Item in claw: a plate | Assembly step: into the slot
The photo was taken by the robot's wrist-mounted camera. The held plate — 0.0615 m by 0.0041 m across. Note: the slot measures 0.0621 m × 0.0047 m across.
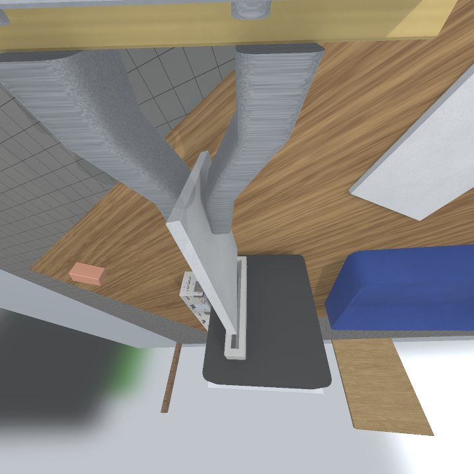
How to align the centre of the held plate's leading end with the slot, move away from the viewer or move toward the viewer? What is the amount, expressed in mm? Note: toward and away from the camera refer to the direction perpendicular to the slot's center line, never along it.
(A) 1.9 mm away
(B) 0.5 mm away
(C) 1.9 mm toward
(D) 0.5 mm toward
C

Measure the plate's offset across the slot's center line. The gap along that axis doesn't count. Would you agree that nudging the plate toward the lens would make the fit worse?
No

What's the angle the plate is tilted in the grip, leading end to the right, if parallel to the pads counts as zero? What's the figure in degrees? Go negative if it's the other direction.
11

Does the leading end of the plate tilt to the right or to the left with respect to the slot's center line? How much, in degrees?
Right, 6°

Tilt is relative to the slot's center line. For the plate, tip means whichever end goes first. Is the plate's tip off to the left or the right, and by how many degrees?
The right, 6°

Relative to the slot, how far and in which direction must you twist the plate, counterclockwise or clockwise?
Twist it 4° clockwise.

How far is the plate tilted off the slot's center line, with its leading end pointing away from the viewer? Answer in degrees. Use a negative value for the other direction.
-10

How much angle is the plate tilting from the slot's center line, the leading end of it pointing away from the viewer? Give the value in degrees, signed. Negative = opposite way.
-10

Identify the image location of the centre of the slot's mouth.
x=237, y=297

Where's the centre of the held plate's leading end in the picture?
x=233, y=283

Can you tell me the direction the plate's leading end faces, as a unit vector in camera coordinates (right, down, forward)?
[0.21, 0.74, 0.64]

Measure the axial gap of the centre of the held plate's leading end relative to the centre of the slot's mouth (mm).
17.0 mm

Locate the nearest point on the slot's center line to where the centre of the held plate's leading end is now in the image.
x=234, y=286

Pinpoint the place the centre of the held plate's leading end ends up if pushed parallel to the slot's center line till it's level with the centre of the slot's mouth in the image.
x=236, y=294
